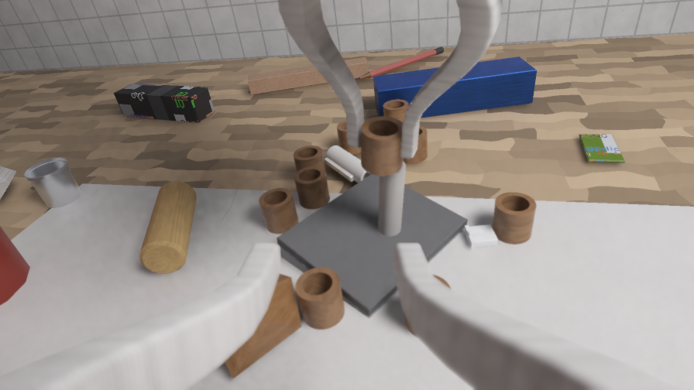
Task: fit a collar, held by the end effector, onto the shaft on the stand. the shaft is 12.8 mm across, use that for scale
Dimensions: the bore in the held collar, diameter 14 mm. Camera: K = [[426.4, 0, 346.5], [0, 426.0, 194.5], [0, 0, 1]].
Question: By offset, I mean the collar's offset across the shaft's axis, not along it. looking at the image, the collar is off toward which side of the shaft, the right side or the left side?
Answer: the left side
